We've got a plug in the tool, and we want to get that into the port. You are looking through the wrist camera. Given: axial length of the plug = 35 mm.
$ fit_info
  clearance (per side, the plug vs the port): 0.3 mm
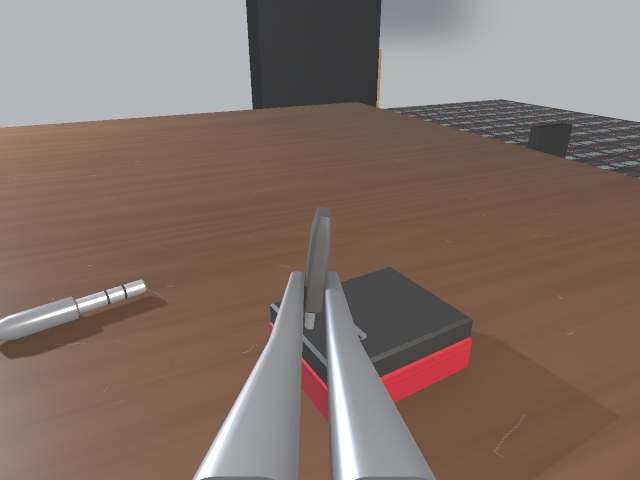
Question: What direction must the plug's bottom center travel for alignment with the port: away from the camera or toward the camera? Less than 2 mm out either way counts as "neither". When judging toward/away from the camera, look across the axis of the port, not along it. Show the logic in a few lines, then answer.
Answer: Bottom at (309, 322), port at (355, 331)
Gap along the axis ≈ 10.2 mm
Pushed straight in, it lands at (309, 349)
Its miss has a component of 19.1 px toward the camera
Scale that way ≈ 1.93 px/mm
Offset = 19.1 / 1.93 = 9.9 mm
Final answer: Away
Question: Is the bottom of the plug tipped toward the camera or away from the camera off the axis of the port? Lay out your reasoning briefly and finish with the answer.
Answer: Bottom at (309, 322)
30 mm back along its center line: (321, 230)
If it were straight, that would be at (307, 231)
The difference has a component of 2.4 px away from the camera
At about 1.46 px/mm, that's 2.4 / 1.46 = 1.6 mm
Its rear end leans asin(1.6 / 30) = 3° that way, so its bottom points toward the camera
Final answer: Toward
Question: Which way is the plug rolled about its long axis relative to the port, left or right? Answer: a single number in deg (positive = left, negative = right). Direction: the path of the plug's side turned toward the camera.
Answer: 30
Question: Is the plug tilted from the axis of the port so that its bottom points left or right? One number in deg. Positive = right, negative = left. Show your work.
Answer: Bottom at (309, 322)
30 mm back along its center line: (321, 230)
If it were straight, that would be at (307, 231)
The difference has a component of 13.5 px right
At about 3.61 px/mm, that's 13.5 / 3.61 = 3.7 mm
Its rear end leans asin(3.7 / 30) = 7° that way, so its bottom points left
Final answer: -7
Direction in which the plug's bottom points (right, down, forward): [-0.12, 0.92, 0.36]
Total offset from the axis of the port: 17.5 mm
